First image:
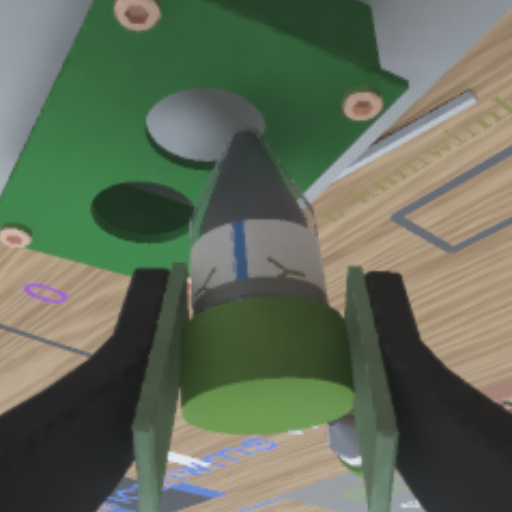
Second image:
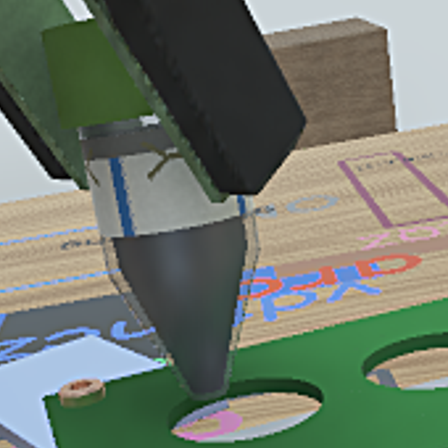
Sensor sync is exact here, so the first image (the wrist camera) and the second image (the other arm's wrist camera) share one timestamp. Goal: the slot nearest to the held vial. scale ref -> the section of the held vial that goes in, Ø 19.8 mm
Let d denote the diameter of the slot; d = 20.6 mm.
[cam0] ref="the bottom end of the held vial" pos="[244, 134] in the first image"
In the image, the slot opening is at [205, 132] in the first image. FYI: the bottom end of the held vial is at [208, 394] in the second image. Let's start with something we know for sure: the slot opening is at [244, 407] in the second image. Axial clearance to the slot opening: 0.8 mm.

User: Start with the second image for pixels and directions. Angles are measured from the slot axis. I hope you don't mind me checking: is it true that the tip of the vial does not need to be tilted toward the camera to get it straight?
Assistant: Yes
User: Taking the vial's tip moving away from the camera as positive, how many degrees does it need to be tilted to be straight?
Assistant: 5°
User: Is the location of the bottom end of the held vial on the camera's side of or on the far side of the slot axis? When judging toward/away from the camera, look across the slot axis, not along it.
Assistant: far side
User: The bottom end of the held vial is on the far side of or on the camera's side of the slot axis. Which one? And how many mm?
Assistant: far side, 5.0 mm
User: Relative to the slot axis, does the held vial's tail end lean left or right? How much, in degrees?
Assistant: right, 1°
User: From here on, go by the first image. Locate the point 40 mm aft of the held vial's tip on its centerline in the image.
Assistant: [264, 358]
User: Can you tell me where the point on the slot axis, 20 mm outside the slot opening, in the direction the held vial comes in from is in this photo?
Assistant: [201, 228]
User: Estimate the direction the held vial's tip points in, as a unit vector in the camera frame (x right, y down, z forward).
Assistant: [-0.07, -0.84, 0.54]
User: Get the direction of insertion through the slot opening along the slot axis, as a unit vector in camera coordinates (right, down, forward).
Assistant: [0.00, -0.80, 0.60]
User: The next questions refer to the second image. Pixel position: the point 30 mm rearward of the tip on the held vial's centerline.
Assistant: [166, 163]
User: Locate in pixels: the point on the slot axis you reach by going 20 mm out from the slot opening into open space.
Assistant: [217, 256]
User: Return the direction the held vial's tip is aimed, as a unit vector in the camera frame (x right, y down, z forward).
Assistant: [0.16, 0.92, 0.35]
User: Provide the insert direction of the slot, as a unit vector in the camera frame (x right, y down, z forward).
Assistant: [0.16, 0.89, 0.43]
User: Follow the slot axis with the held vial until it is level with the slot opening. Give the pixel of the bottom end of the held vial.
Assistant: [209, 400]
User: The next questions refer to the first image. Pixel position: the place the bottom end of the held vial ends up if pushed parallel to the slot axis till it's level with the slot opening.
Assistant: [244, 130]
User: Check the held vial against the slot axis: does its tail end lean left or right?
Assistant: right
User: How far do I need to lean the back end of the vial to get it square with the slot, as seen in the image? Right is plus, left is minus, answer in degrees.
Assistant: -4°
